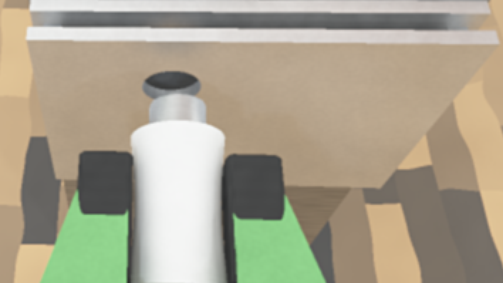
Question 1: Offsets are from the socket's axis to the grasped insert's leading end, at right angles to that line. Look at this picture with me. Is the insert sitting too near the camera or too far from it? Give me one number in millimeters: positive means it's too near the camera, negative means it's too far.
+6.5 mm
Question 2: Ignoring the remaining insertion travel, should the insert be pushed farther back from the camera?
Yes.
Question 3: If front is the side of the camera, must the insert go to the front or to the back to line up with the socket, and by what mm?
To the back, 6.5 mm.
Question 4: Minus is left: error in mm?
1.0 mm
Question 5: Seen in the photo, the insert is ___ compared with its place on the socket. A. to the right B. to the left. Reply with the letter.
A
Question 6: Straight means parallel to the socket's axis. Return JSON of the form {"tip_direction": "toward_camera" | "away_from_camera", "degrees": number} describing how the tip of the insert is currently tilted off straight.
{"tip_direction": "toward_camera", "degrees": 5.5}
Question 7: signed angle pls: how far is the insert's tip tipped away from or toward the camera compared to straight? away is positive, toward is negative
-5.5°
